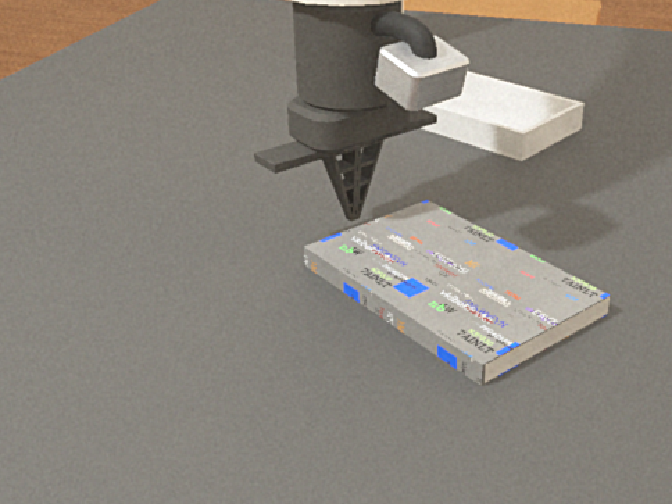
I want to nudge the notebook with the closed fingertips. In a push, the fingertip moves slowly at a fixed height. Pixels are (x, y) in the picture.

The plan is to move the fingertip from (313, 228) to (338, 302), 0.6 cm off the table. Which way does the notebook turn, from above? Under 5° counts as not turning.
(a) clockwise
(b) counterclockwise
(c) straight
b
